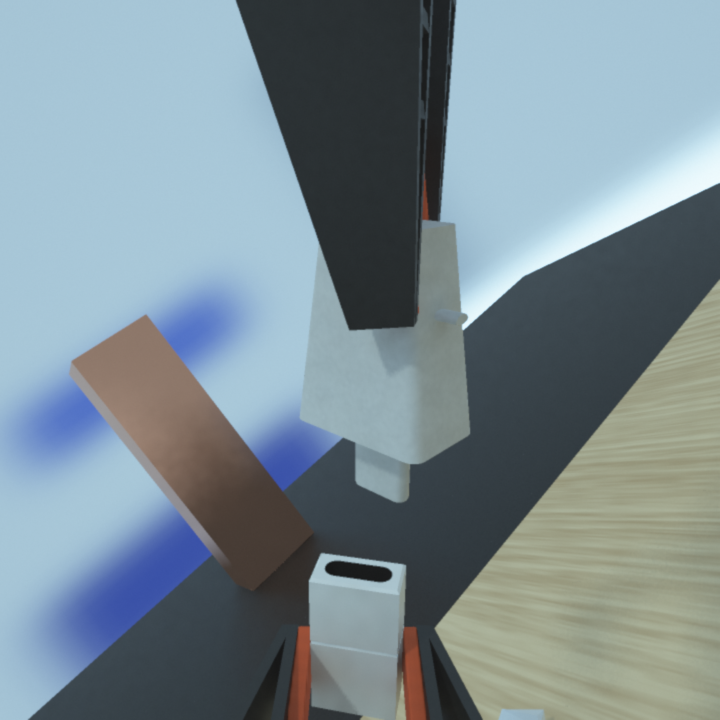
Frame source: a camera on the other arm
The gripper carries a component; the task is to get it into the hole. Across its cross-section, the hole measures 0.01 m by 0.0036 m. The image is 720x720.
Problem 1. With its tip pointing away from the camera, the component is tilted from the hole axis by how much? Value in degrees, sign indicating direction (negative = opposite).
0

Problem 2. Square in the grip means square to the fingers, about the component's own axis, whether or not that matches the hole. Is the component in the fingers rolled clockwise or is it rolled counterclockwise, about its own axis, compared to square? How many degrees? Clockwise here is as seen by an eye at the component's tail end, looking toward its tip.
Clockwise, 30°

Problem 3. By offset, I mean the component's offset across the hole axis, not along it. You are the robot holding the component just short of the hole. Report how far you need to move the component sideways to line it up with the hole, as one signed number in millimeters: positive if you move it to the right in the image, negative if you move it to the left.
-3.0 mm

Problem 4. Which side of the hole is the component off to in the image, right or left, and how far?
Right, 3.0 mm

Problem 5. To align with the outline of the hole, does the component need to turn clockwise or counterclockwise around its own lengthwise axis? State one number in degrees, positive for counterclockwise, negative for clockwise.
+30

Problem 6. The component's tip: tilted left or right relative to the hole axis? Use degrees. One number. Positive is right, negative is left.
0
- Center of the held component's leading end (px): (381, 490)
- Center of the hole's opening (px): (358, 571)
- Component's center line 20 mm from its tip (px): (384, 350)
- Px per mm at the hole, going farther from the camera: 4.5
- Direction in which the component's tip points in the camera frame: [-0.01, 0.94, 0.33]
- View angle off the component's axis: 59°
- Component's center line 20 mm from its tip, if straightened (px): (384, 350)
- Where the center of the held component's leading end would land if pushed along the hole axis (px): (379, 574)
